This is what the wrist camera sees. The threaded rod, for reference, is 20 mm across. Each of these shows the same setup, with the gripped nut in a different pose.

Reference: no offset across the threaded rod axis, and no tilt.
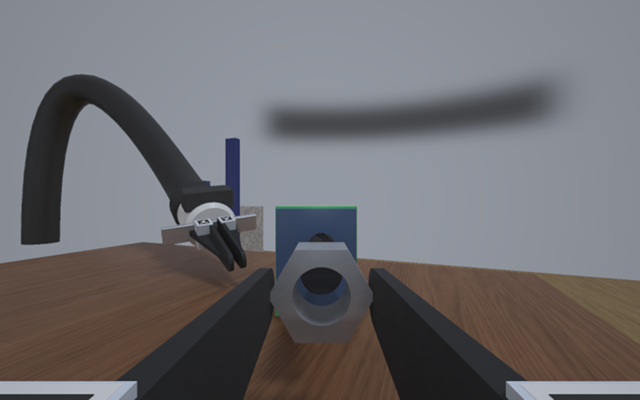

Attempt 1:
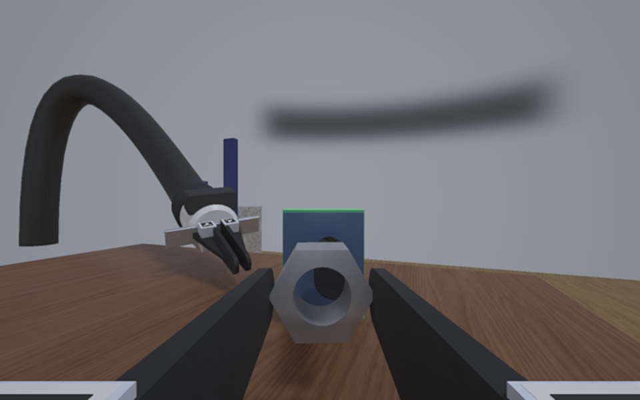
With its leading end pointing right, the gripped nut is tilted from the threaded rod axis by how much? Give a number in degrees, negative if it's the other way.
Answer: -2

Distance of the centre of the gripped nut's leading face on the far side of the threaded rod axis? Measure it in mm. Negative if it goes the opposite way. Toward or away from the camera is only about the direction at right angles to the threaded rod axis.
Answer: -3.3

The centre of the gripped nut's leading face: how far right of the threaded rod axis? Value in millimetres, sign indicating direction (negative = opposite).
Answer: -6.5

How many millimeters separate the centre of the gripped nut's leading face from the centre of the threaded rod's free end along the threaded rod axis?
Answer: 11.3 mm

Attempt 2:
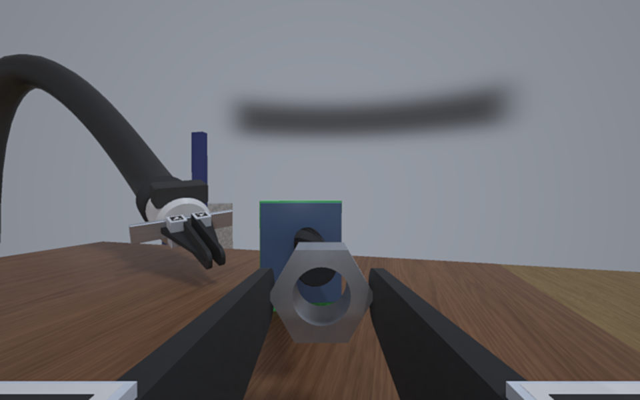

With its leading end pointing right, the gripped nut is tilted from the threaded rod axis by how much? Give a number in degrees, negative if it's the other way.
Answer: 6

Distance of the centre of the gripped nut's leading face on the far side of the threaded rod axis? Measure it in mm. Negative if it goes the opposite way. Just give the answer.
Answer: 3.4

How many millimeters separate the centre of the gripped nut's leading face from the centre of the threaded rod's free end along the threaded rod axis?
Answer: 11.8 mm

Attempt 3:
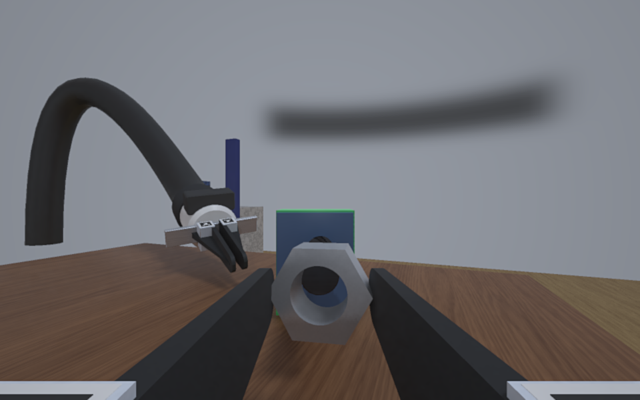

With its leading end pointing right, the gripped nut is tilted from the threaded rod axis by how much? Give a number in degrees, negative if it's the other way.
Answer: 10

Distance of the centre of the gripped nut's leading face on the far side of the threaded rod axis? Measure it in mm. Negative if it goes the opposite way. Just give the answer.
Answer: -3.0

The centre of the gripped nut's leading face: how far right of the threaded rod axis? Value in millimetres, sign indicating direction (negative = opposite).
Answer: 2.7

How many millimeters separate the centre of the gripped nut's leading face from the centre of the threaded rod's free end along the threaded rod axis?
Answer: 19.4 mm

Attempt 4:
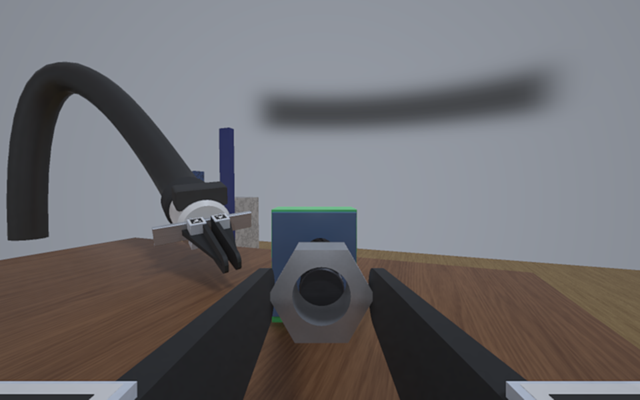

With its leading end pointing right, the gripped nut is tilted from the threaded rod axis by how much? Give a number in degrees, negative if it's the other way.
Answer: 1

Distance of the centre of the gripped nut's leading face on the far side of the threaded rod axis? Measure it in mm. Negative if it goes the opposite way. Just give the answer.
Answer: -5.1

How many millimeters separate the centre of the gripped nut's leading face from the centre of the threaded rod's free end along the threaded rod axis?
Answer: 2.9 mm

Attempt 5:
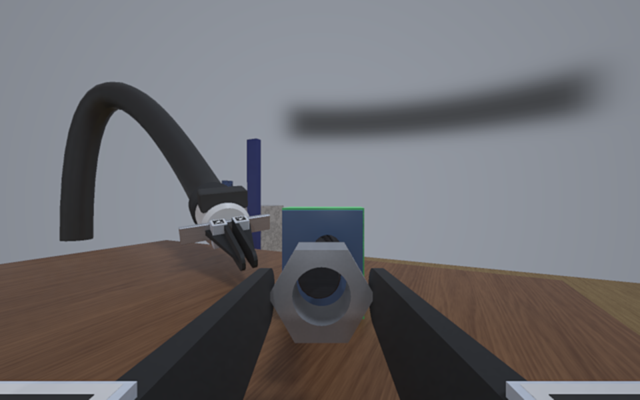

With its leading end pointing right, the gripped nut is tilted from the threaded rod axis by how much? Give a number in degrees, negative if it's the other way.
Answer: -4

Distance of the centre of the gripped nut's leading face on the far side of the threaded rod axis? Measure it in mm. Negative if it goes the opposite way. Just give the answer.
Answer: -1.9

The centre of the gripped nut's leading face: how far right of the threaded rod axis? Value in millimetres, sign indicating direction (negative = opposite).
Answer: 1.6

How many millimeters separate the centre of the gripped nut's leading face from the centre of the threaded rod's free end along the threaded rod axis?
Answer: 9.6 mm

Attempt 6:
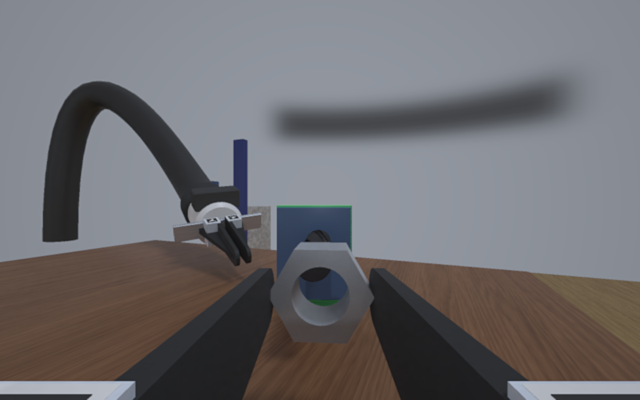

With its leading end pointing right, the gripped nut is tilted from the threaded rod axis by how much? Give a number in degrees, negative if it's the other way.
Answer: 2

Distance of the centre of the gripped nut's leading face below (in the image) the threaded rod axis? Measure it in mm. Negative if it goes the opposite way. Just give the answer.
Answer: 0.4

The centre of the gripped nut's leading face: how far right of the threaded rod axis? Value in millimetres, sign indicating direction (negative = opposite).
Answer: 5.9

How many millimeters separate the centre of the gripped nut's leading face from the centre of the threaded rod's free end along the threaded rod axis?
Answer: Can't tell exactly from nearly end-on: roughly 19 to 34 mm. A look from the side would help.

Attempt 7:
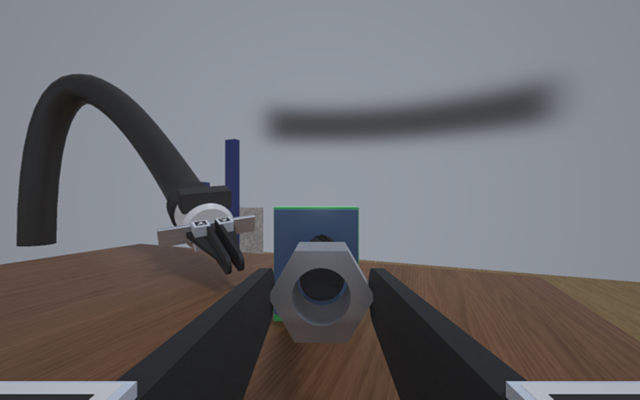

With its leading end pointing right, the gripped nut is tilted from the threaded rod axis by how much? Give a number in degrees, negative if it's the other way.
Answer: 1

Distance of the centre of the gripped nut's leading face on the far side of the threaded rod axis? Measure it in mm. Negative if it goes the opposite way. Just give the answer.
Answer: -0.1

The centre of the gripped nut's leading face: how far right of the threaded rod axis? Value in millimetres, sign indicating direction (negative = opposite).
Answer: 0.0

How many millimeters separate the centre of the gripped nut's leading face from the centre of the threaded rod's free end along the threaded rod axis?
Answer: 3.4 mm
